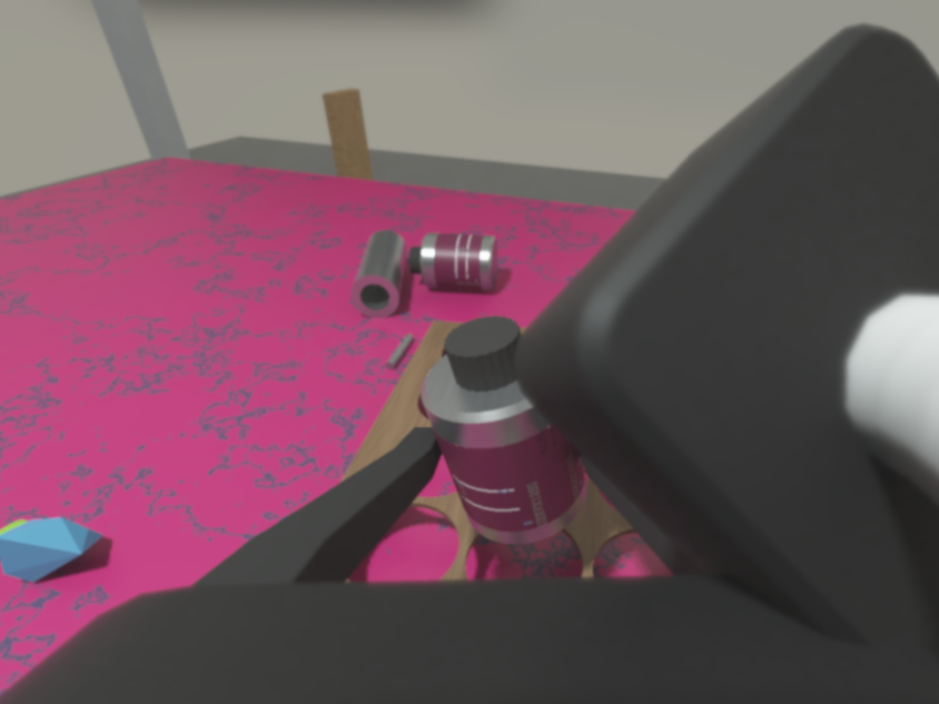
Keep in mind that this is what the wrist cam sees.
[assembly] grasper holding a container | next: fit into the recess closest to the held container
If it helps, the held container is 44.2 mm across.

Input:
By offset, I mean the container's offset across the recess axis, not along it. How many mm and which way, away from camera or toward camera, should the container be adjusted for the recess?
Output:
6 mm toward the camera.

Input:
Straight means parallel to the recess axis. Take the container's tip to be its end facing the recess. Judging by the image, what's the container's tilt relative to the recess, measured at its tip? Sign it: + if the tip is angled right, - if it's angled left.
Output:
11°

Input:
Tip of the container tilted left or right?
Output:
Right

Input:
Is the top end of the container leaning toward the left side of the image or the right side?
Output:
Left side
